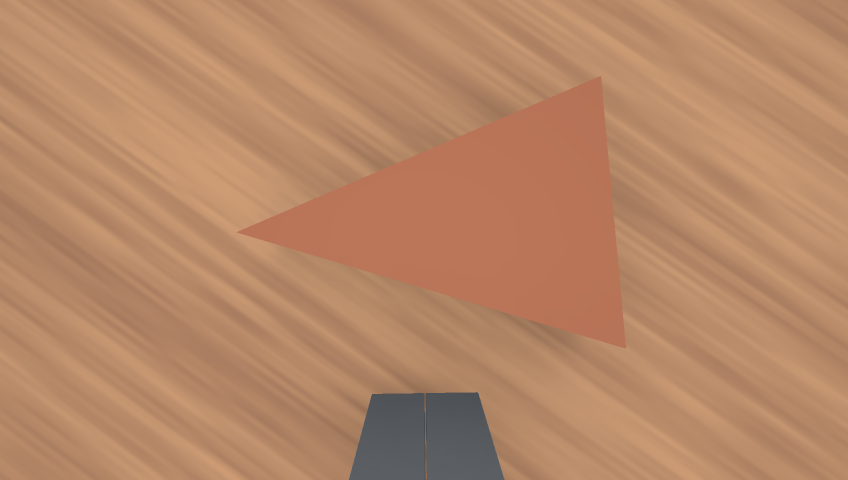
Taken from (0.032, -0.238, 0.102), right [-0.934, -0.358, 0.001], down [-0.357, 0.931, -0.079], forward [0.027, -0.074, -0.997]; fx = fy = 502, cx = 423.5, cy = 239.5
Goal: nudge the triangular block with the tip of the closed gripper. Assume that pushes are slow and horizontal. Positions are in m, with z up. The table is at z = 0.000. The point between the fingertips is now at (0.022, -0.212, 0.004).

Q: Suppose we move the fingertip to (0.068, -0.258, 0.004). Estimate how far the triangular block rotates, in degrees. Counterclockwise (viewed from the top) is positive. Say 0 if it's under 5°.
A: -40
